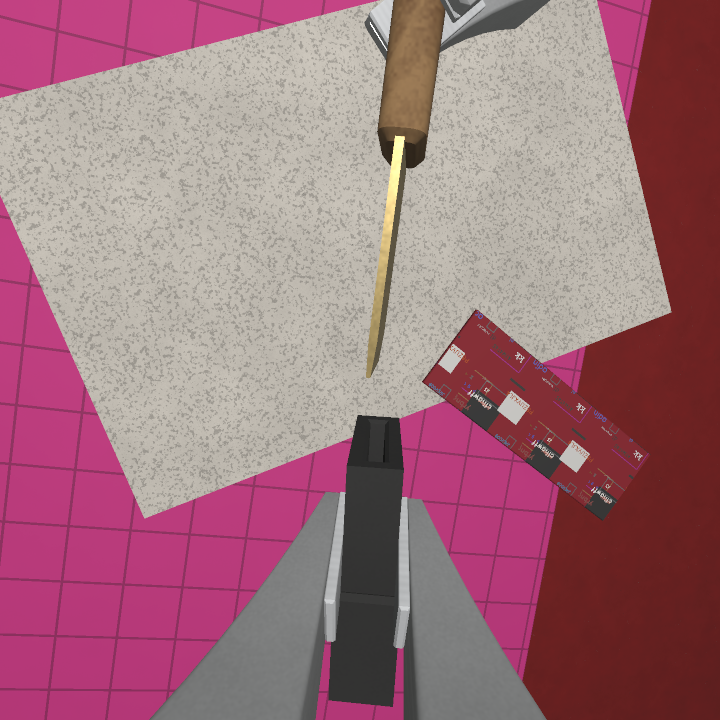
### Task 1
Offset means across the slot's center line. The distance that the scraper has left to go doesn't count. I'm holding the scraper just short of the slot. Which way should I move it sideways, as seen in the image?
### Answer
Right.
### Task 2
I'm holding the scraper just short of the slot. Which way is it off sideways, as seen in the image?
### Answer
Left.
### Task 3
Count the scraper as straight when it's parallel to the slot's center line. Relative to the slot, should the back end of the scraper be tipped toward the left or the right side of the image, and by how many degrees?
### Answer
Toward the left side, 4 degrees
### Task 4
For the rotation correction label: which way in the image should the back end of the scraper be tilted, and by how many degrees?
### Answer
Left, 4°
